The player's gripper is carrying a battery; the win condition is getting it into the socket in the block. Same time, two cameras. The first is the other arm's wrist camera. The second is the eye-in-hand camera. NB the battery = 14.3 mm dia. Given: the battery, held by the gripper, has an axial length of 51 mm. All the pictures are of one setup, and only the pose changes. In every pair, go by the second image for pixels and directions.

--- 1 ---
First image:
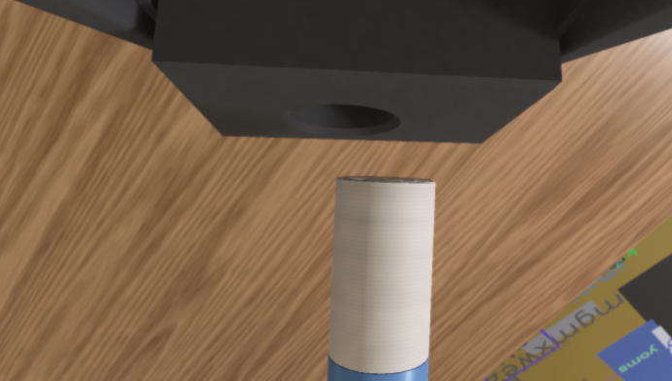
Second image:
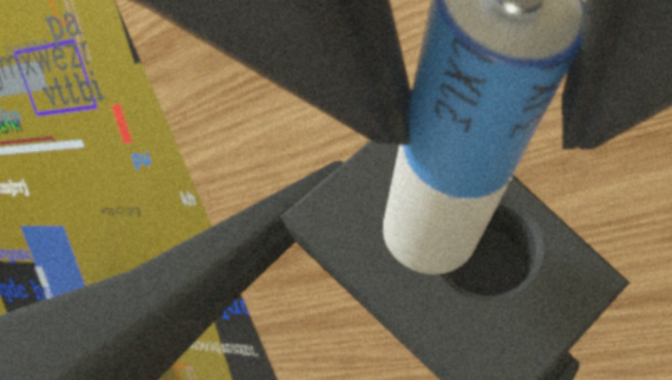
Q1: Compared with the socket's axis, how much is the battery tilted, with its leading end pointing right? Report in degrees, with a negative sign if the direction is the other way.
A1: -7

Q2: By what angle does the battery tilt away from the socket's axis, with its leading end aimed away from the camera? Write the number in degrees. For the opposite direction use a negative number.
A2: -8

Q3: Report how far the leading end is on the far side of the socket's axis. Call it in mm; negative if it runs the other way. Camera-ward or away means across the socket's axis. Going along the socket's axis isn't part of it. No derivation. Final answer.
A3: -2.1

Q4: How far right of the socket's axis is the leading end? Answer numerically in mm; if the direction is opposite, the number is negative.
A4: -9.5
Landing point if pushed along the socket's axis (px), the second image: [430, 250]

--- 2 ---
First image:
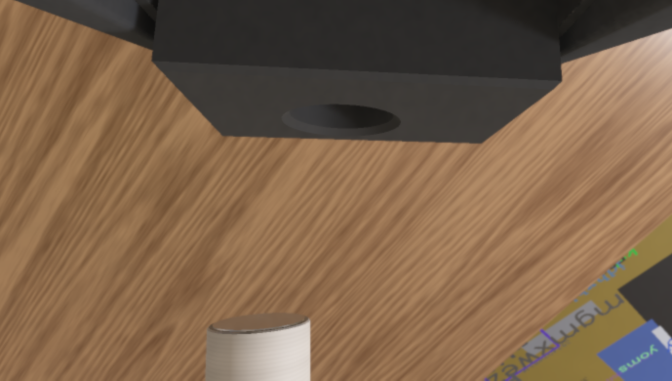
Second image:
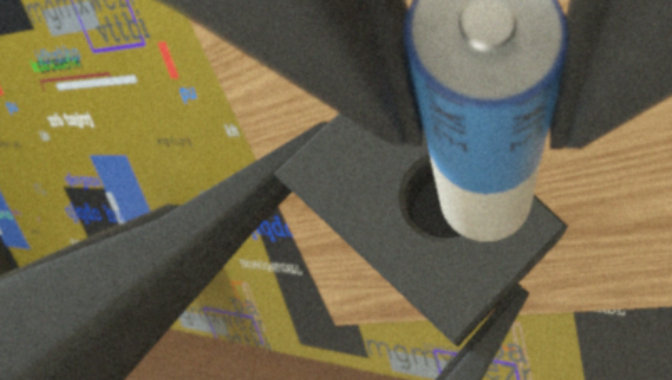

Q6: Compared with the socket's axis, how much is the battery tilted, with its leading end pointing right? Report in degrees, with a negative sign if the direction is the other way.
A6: 0

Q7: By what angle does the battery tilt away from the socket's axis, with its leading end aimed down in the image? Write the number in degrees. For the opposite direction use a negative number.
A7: 3

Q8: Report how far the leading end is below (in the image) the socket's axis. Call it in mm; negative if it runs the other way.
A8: 7.4

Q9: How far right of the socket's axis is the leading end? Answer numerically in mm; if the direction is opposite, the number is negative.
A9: 8.3
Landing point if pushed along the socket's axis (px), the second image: [486, 233]

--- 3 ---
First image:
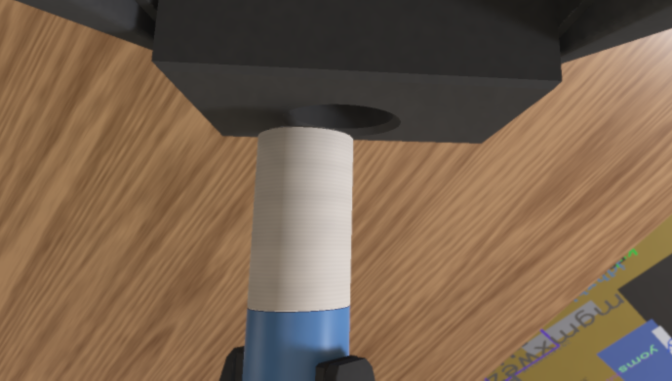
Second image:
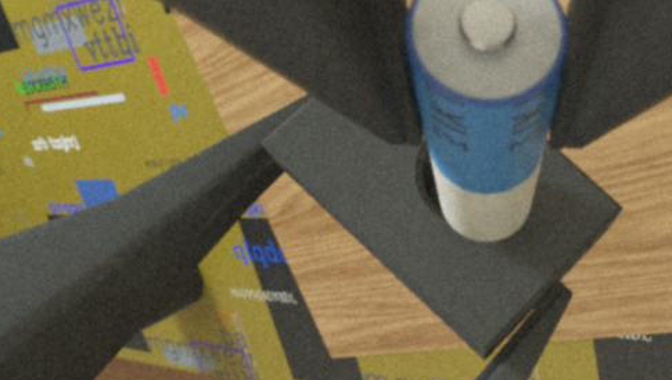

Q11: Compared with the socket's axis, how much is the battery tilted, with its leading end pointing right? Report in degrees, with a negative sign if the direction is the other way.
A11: 0

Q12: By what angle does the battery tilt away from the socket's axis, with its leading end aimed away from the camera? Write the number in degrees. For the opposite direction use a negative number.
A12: 0

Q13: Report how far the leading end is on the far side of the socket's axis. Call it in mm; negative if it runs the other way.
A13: -5.6

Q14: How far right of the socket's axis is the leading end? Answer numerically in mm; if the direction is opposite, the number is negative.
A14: 2.0
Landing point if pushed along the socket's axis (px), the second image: [486, 204]
